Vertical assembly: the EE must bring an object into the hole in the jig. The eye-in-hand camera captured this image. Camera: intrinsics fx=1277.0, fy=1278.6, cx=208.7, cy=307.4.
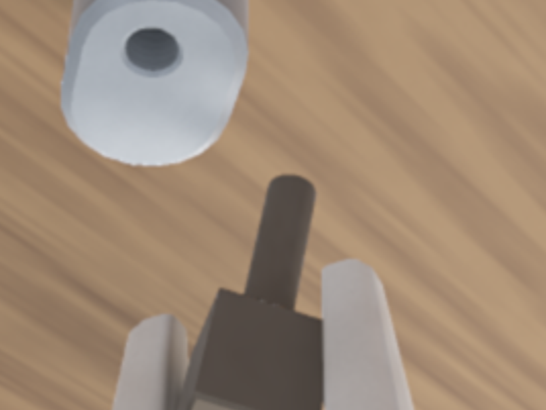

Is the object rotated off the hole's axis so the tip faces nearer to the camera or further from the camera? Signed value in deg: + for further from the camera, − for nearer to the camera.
-1
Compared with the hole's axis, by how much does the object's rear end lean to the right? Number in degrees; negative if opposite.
-9
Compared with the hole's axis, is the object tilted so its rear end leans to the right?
no
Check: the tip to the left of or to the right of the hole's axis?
right
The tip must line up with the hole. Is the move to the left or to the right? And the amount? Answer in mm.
left, 17.3 mm
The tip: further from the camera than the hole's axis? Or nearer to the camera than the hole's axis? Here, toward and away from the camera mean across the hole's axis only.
further
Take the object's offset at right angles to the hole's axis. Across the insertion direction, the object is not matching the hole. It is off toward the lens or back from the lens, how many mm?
Back from the lens, 17.4 mm.
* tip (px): [291, 191]
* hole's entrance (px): [151, 52]
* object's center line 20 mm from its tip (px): [266, 314]
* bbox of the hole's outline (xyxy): [124, 30, 178, 73]
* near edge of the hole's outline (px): [151, 30]
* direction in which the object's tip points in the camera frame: [0.19, -0.76, 0.62]
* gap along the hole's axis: 4.9 mm
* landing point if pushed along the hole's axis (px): [291, 164]
